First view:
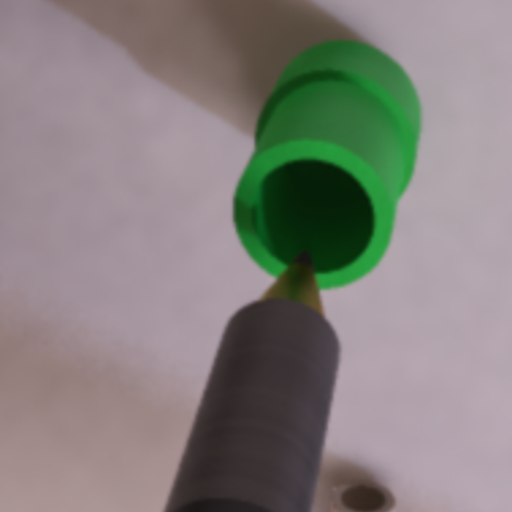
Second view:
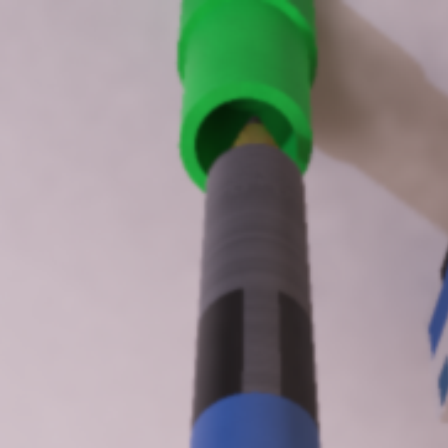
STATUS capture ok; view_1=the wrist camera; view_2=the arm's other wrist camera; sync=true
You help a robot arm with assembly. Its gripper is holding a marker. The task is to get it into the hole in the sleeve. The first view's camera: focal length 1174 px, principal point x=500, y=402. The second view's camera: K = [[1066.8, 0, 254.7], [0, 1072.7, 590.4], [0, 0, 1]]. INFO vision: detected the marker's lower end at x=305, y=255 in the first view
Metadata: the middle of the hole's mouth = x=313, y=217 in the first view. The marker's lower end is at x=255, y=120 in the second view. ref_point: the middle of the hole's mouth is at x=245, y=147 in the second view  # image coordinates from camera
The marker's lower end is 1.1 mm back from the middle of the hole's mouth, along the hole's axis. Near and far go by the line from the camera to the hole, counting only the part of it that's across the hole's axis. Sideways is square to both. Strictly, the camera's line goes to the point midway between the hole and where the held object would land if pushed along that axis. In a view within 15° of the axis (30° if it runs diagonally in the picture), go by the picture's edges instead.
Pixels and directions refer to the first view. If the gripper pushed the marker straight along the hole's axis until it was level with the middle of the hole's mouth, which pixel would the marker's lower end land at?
x=306, y=253

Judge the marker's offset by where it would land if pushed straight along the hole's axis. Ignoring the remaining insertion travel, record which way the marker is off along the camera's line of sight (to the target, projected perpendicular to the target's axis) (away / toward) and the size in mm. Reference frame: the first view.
Away, 7 mm

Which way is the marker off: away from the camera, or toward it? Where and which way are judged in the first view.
away

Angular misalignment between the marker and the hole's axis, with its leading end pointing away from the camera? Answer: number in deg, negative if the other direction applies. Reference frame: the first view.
-5

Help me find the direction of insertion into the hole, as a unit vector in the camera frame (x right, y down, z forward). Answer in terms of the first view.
[-0.01, -0.52, 0.85]

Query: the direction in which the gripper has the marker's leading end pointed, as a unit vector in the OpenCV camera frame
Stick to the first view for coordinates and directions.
[-0.01, -0.60, 0.80]

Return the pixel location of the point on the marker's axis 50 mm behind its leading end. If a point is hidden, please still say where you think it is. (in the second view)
x=255, y=260

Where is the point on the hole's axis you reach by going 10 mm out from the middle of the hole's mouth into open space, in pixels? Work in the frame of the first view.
x=305, y=242

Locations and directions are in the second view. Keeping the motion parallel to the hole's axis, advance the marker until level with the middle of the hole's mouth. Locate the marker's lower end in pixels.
x=255, y=117

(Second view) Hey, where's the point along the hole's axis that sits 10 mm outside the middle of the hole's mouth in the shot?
x=245, y=176

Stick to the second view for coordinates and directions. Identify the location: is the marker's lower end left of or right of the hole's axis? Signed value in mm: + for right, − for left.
2

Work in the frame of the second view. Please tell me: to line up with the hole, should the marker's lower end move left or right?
Left
